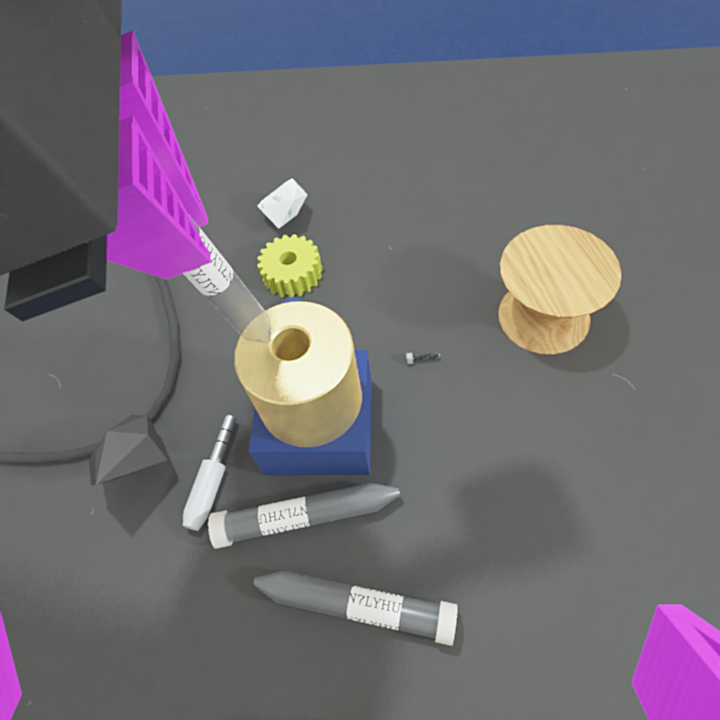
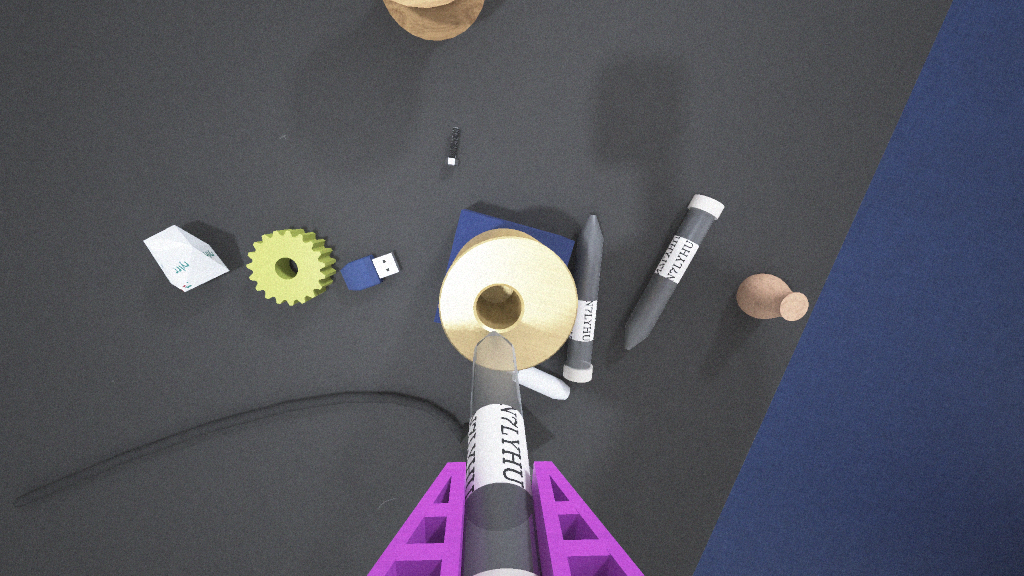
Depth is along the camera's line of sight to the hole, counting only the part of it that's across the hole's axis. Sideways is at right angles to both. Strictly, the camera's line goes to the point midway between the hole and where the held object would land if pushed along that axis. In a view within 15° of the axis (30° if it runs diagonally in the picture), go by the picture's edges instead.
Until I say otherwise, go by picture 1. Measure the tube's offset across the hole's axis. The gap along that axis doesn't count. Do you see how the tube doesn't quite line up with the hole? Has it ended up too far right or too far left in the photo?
It's ended up too far left.
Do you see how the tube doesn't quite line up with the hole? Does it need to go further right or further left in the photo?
It needs to go further right.
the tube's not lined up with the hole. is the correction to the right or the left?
to the right
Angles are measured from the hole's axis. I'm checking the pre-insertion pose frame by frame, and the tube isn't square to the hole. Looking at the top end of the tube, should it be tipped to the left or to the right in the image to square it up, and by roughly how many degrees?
To the right, about 11°
